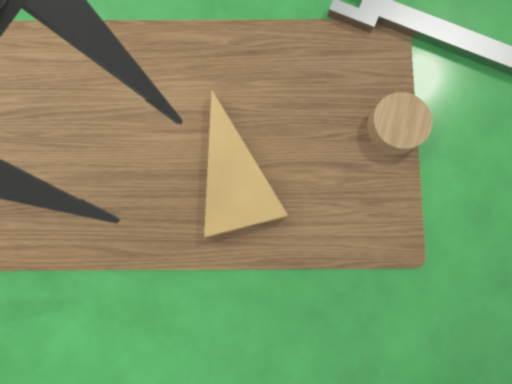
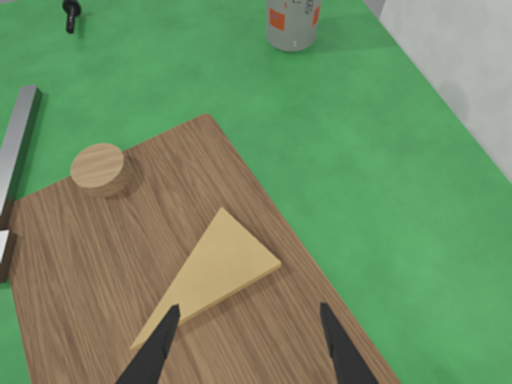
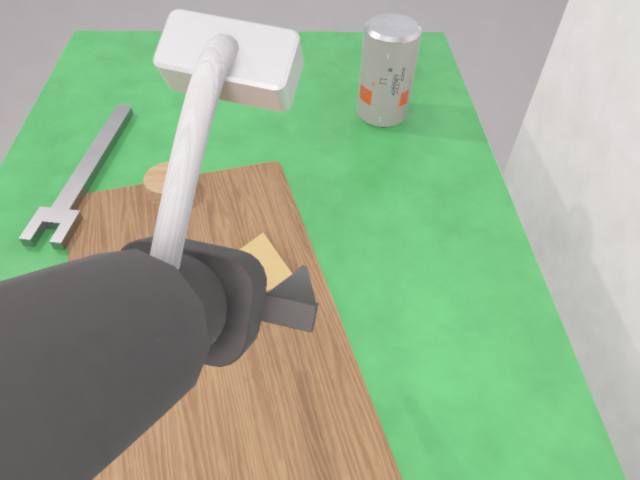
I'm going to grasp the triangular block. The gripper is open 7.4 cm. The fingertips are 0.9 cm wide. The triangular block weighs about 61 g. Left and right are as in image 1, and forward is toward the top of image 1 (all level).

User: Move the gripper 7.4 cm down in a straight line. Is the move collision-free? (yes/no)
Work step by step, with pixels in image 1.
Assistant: Path of the gripper's tip: (149, 170) to (172, 187)
Height above the table: 9.4 cm to 2.0 cm
Nothing is in the way.
Answer: yes
